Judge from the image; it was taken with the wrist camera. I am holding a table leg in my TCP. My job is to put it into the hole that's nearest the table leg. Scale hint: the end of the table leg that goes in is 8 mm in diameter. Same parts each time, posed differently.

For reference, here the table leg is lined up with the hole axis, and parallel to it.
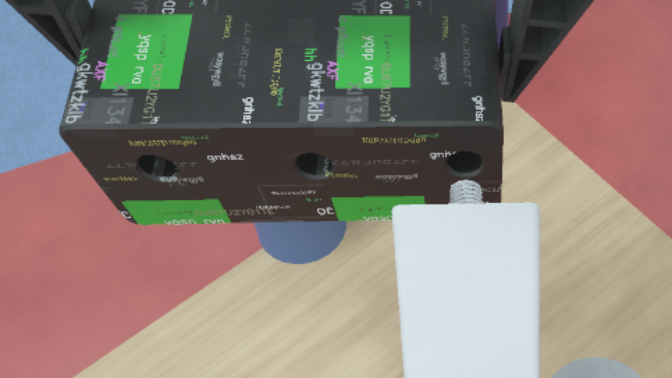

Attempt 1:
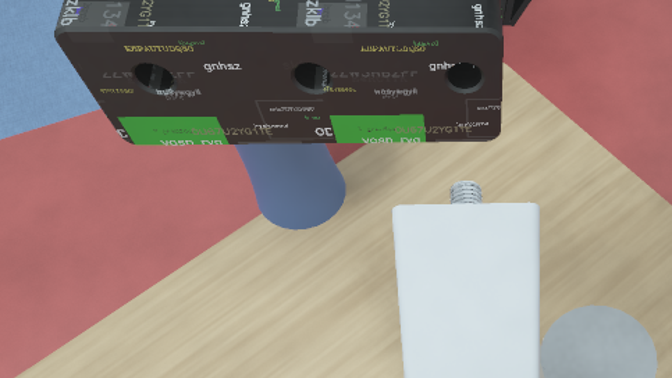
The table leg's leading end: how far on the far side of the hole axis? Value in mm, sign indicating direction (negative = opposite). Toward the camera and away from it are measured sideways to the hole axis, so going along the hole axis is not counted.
10.6
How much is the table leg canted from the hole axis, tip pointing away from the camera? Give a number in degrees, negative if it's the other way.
0
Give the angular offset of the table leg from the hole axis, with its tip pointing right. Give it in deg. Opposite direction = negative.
0

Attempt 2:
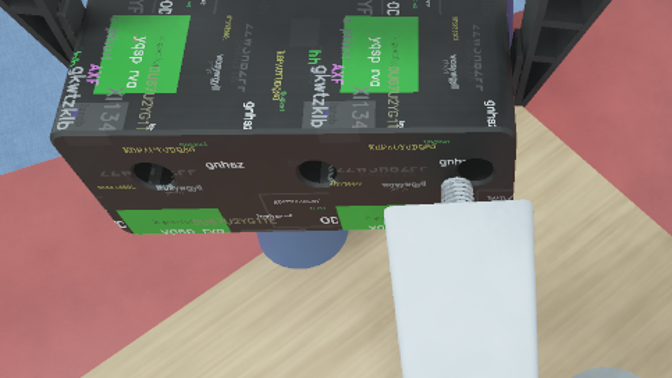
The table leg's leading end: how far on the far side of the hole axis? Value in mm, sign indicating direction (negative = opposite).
4.4
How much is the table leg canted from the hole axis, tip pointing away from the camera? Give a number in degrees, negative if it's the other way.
-1
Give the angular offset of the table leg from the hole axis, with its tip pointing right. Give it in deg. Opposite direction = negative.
-2

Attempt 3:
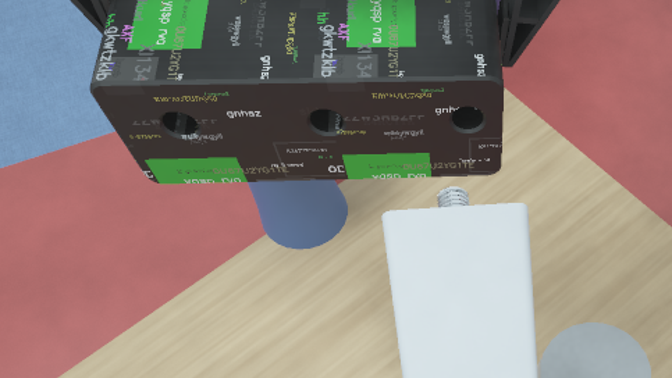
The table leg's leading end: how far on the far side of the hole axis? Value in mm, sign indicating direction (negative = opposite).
-1.6
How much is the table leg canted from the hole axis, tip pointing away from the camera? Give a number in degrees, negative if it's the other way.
2
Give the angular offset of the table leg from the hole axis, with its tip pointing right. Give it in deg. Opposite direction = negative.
-2

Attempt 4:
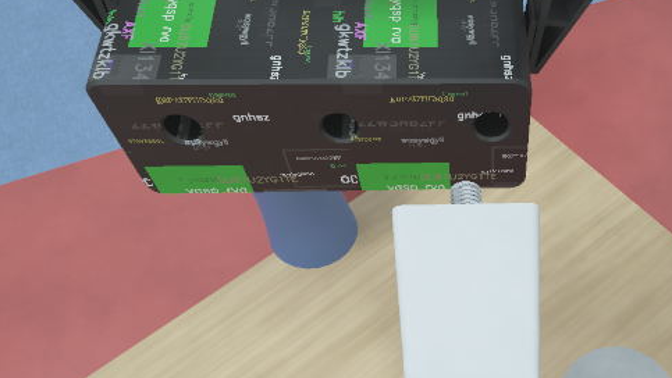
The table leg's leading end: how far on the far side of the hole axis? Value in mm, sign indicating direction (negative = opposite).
6.6
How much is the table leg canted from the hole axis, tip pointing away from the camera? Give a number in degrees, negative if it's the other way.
-2
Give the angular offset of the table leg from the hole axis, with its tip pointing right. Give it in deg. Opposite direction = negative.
0

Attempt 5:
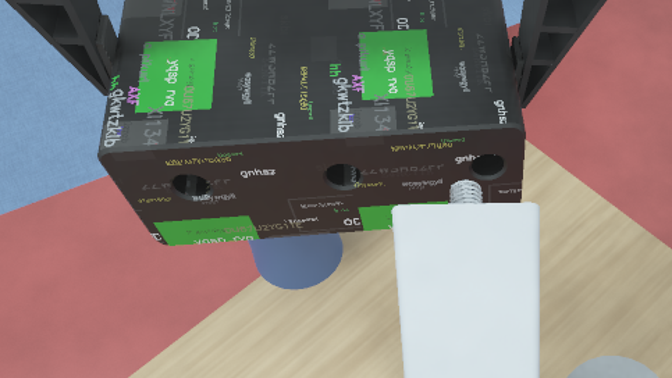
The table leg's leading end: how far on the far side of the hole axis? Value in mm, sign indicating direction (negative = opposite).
-5.6
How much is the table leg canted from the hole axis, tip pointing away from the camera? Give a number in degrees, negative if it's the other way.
-2
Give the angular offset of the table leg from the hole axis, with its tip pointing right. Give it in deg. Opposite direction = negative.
4
